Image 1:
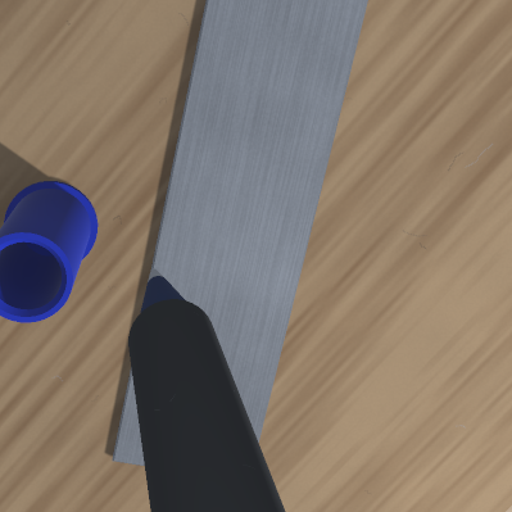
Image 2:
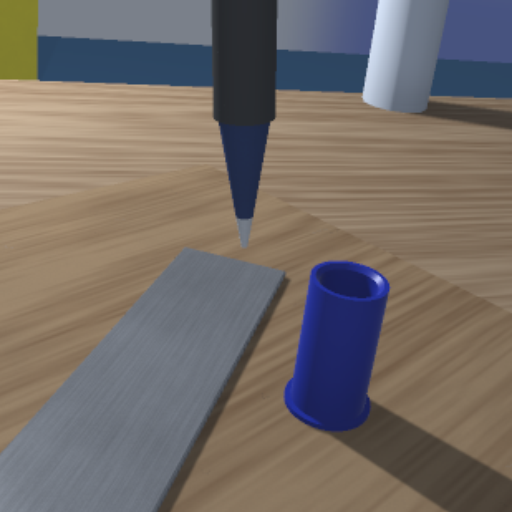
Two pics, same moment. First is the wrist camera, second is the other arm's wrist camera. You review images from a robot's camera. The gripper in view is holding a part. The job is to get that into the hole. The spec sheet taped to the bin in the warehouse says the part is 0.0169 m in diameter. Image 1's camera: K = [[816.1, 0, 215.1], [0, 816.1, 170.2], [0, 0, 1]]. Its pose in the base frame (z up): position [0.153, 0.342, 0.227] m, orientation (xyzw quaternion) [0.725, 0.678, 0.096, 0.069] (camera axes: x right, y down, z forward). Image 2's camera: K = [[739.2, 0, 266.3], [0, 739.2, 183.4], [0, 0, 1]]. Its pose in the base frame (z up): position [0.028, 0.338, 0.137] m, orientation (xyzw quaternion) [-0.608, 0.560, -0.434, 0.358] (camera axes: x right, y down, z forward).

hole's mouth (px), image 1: (24, 278)
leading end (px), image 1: (154, 271)
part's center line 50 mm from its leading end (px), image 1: (177, 364)
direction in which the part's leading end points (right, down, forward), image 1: [-0.16, -0.22, 0.96]
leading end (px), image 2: (244, 246)
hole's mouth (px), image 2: (350, 279)
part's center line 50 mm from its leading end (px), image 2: (244, 78)
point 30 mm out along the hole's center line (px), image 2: (367, 187)
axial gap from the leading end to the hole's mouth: 8.1 mm
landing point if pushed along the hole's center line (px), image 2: (241, 271)
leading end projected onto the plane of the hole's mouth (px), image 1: (154, 260)
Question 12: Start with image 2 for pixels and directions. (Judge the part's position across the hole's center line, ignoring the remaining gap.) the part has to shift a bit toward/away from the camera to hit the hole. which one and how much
away, 5.9 mm
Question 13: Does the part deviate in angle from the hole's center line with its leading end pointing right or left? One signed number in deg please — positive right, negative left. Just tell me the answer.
7
